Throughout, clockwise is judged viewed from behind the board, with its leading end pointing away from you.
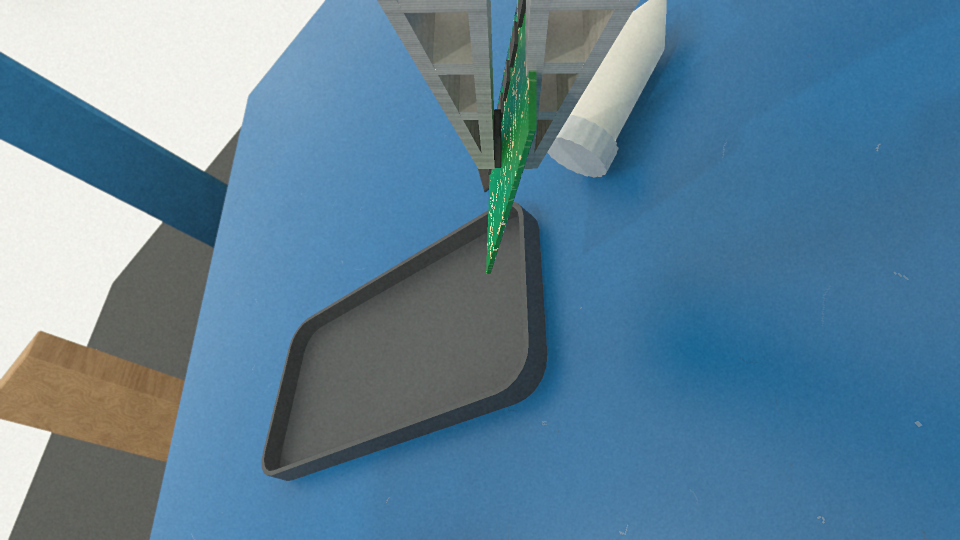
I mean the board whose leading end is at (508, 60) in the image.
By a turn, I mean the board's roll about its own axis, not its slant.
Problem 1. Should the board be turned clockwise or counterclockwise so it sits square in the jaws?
Counterclockwise

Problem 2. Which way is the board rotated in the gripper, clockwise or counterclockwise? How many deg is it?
Clockwise, 8°
